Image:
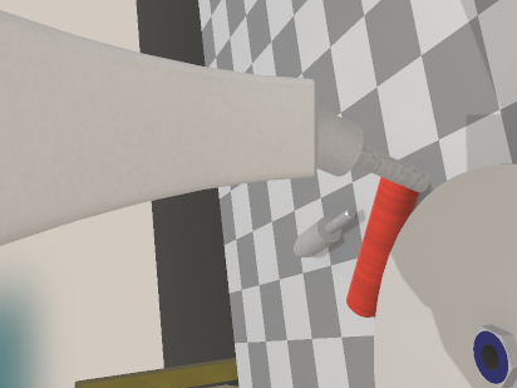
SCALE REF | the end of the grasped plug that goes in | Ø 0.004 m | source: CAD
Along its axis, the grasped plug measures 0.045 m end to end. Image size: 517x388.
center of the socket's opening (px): (490, 357)
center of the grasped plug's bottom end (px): (425, 183)
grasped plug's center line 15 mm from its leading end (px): (360, 156)
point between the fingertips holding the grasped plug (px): (298, 128)
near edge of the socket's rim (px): (499, 357)
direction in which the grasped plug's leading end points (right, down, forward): [0.86, 0.35, 0.37]
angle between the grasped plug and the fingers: 21.5°
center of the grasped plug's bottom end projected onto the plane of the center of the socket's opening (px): (454, 181)

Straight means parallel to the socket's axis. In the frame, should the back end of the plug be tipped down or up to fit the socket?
down

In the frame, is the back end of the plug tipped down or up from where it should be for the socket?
up

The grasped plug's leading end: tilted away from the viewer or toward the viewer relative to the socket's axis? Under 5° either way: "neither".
away

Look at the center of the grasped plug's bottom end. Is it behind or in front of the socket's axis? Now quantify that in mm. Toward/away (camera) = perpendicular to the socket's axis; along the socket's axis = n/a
1.4 mm behind

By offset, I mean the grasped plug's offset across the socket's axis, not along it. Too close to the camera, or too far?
Too far.
